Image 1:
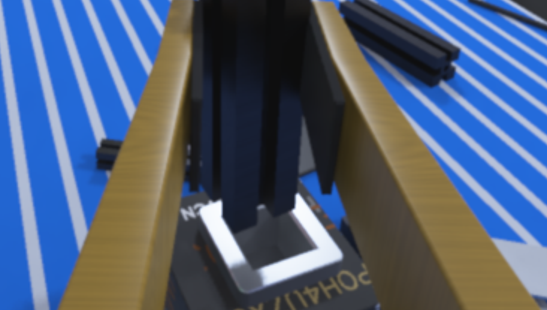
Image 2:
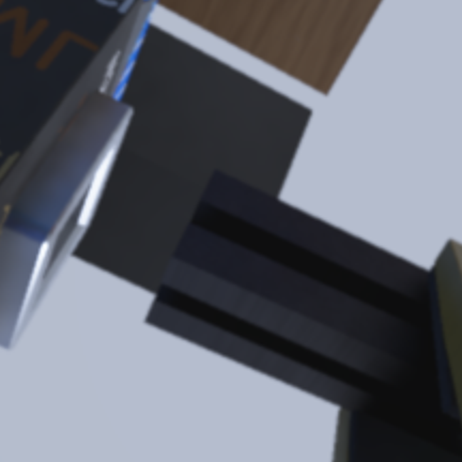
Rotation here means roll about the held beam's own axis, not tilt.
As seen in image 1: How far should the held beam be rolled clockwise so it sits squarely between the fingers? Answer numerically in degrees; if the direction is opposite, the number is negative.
26
